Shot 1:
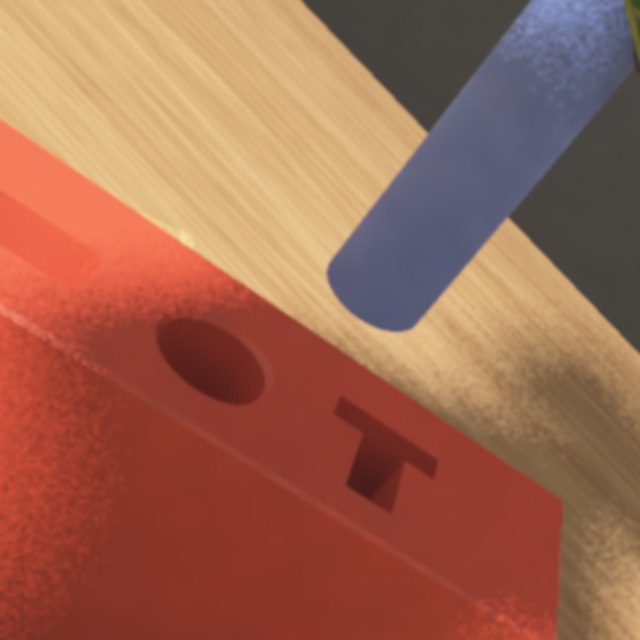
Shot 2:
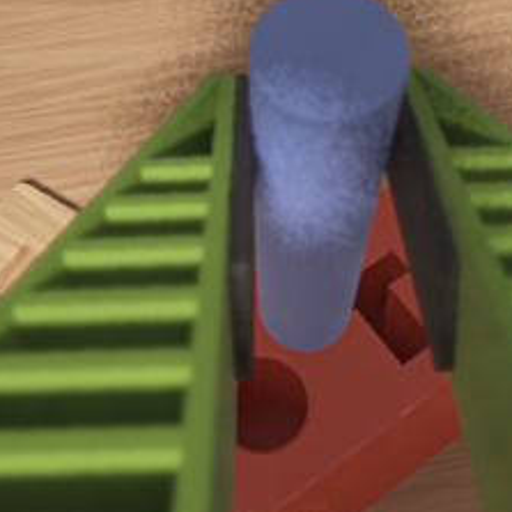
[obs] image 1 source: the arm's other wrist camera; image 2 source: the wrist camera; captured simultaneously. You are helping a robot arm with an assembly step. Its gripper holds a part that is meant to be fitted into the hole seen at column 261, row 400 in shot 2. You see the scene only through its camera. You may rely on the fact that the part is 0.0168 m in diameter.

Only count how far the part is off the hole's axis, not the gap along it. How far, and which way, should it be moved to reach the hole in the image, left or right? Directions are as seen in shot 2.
9.0 mm left
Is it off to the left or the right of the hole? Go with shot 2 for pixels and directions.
right
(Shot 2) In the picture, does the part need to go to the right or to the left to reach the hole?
It needs to go to the left.
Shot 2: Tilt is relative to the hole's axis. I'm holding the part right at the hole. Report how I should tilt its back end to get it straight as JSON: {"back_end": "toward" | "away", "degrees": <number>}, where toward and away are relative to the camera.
{"back_end": "away", "degrees": 8.3}
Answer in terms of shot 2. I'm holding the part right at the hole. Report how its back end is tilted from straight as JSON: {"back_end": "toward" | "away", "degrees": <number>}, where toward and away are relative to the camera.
{"back_end": "toward", "degrees": 8.3}
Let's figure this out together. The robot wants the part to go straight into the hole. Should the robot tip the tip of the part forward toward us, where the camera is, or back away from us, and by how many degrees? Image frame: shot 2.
Forward toward us, 8.3 degrees.
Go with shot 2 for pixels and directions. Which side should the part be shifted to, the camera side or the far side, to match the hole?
The camera side, 8.4 mm.
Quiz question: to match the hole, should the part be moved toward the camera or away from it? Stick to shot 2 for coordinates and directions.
Toward it
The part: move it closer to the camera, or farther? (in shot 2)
Closer
